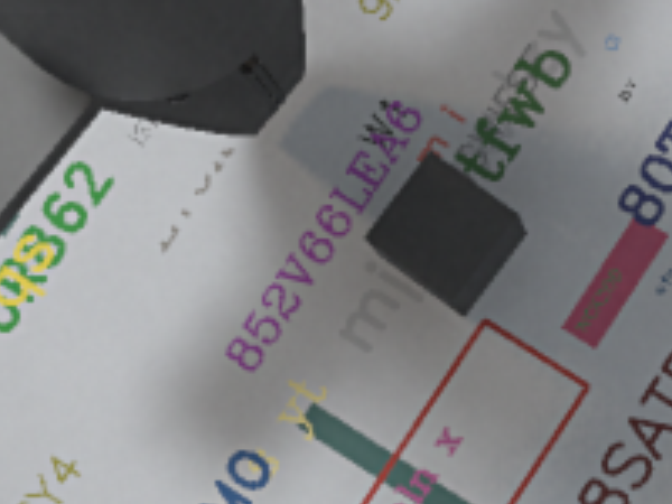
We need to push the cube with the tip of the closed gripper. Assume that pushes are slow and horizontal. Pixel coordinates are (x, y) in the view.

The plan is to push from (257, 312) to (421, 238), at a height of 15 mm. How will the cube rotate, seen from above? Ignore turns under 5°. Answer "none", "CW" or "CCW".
CW
